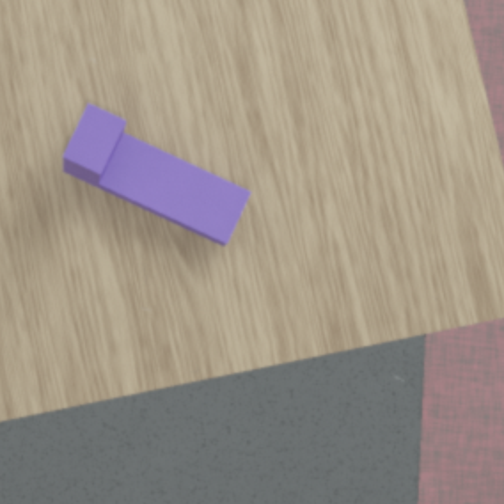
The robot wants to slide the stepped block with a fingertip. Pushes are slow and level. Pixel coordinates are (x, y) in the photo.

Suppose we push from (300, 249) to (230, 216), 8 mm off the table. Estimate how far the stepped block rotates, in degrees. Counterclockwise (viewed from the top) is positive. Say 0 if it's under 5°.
0
